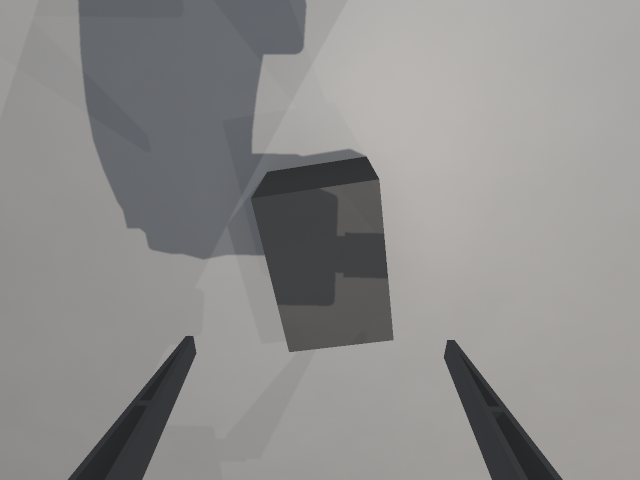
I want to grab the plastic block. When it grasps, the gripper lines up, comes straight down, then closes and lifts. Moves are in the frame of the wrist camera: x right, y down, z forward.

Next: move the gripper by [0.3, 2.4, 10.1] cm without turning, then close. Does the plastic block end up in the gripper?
No.

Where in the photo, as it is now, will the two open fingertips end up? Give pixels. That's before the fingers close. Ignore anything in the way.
[255, 334] and [394, 337]

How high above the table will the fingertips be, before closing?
1.8 cm

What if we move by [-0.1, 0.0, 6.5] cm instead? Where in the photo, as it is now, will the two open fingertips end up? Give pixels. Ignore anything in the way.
[235, 308] and [400, 311]

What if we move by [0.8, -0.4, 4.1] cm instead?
[243, 311] and [432, 314]

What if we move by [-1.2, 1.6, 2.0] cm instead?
[182, 367] and [398, 371]

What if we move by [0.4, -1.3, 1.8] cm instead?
[221, 300] and [440, 303]
